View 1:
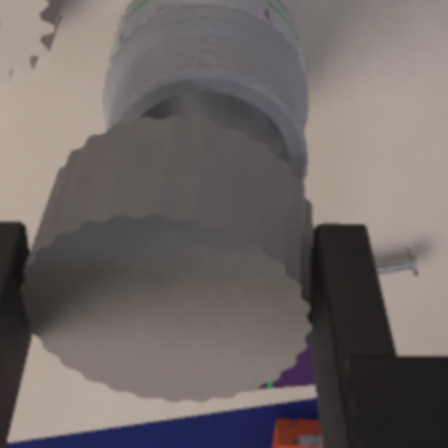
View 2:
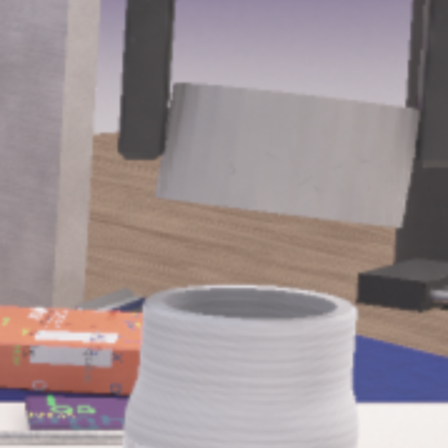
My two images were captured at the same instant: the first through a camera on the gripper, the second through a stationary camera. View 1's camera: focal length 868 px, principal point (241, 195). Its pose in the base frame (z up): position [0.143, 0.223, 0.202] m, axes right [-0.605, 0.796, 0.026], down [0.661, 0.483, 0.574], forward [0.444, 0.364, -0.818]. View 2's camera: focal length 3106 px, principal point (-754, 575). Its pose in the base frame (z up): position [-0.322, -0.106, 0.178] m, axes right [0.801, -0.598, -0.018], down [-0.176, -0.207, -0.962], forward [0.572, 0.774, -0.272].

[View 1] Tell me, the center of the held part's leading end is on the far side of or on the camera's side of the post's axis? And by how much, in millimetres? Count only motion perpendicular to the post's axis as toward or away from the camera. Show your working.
View 1: leading end at (182, 219), post at (205, 166)
View 2: leading end at (276, 211), post at (249, 303)
Let g be the gap along the axis, d the offset away from view 1's camera, and s the offset to the right in view 1
s ≈ -4.1 mm
In view 1 it looks 9.9 mm out along the axis: 0.55 g + 0.84 d + 0.02 s = 9.9
In view 2 it looks 18.8 mm out along the axis: 0.98 g + 0.18 d = 18.8
Solving: g = 19.3 mm, d = -0.8 mm
So: camera's side, 0.8 mm
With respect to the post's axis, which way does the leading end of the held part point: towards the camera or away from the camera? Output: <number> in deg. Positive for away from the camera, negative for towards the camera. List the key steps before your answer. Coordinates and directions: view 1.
Leading end at (182, 219)
20 mm back along its center line: (167, 302)
If it were straight, that would be at (179, 291)
The difference has a component of 13.2 px away from the camera
At about 4.48 px/mm, that's 13.2 / 4.48 = 2.9 mm
Its rear end leans asin(2.9 / 20) = 8° that way, so its leading end points towards the camera
So: -8
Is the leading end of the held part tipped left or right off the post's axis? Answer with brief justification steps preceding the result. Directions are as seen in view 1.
Leading end at (182, 219)
20 mm back along its center line: (167, 302)
If it were straight, that would be at (179, 291)
The difference has a component of 11.1 px left
At about 5.98 px/mm, that's 11.1 / 5.98 = 1.9 mm
Its rear end leans asin(1.9 / 20) = 5° that way, so its leading end points right
So: right
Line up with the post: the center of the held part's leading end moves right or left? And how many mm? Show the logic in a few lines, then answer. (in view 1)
Leading end at (182, 219), post at (205, 166)
Gap along the axis ≈ 19.3 mm
Pushed straight on, it lands at (185, 163)
Its miss has a component of 20.1 px left
Scale that way ≈ 4.91 px/mm
Offset = 20.1 / 4.91 = 4.1 mm
So: right, 4.1 mm
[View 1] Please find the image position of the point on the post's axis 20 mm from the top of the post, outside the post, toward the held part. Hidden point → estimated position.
(204, 225)
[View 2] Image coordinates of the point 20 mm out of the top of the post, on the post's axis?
(256, 207)
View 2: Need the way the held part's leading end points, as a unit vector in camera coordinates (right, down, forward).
[-0.12, 0.98, 0.16]
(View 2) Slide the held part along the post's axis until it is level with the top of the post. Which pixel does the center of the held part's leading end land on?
(269, 304)
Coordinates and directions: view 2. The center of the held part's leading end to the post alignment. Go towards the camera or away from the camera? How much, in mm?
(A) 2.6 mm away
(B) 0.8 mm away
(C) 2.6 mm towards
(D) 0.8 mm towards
B
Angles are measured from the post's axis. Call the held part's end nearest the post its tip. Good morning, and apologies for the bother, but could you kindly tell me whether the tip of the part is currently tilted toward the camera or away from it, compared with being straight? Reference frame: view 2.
Toward
